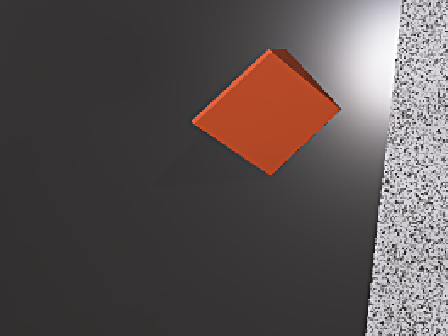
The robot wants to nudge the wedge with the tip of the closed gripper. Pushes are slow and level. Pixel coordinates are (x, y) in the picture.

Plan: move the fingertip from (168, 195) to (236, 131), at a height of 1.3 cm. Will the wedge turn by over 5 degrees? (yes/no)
no
